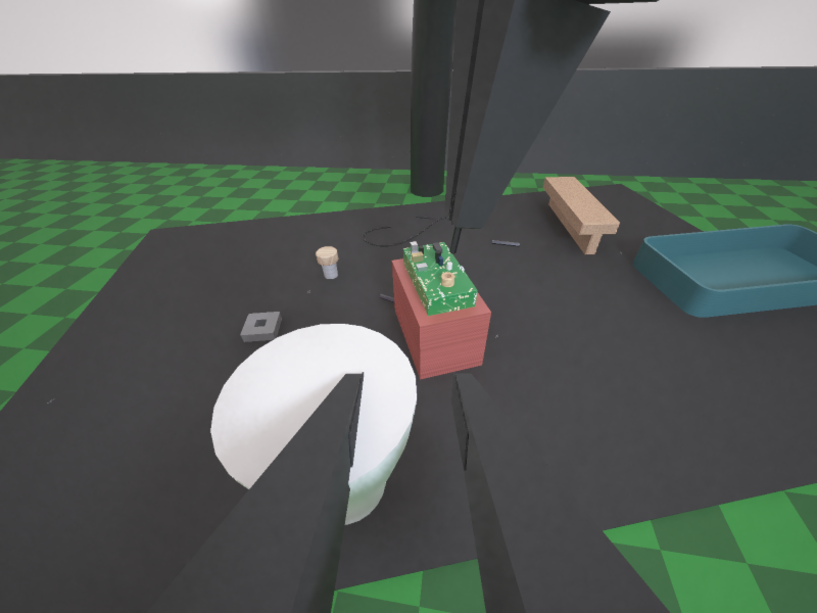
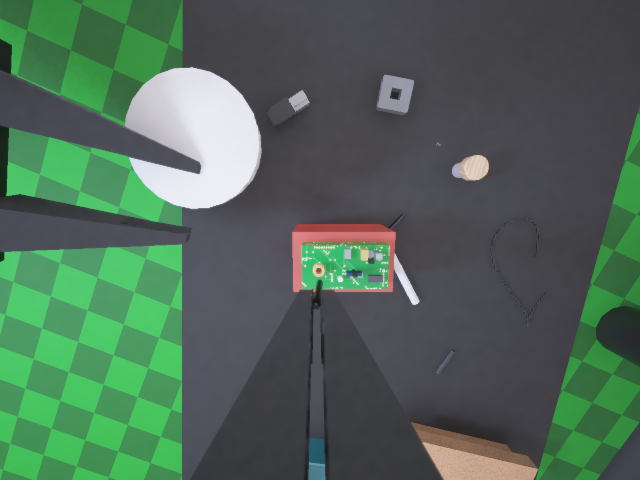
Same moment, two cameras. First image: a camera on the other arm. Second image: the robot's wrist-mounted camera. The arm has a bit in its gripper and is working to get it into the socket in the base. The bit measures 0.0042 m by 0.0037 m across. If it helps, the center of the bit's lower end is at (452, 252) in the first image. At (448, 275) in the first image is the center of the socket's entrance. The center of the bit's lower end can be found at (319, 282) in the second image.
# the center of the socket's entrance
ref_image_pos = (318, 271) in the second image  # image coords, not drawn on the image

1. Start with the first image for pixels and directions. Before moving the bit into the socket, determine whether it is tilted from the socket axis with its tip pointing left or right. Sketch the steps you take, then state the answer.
Tip at (452, 252)
10 mm back along its center line: (455, 238)
If it were straight, that would be at (453, 238)
The difference has a component of 2.3 px right
At about 1.67 px/mm, that's 2.3 / 1.67 = 1.4 mm
Its back end leans asin(1.4 / 10) = 8° that way, so its tip points left
=> left

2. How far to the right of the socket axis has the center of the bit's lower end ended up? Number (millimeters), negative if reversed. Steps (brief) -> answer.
Tip at (452, 252), socket at (448, 275)
Gap along the axis ≈ 16.6 mm
Pushed straight in, it lands at (451, 274)
Its miss has a component of 3.0 px right
Scale that way ≈ 1.54 px/mm
Offset = 3.0 / 1.54 = 1.9 mm
=> 1.9

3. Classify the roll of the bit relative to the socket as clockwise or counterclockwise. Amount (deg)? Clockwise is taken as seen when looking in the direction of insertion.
Unclear from this view: probably between 20 degrees clockwise and 20 degrees counterclockwise. I'd look again from closer, or from another side.

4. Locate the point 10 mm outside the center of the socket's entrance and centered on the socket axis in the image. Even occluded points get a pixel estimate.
(448, 262)

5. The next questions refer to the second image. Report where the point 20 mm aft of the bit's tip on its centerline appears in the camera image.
(317, 297)

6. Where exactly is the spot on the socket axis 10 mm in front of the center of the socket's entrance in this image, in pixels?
(319, 275)

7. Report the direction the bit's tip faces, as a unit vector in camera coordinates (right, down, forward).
[0.08, -0.28, 0.96]

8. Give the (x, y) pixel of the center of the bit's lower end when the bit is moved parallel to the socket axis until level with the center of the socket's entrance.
(319, 274)
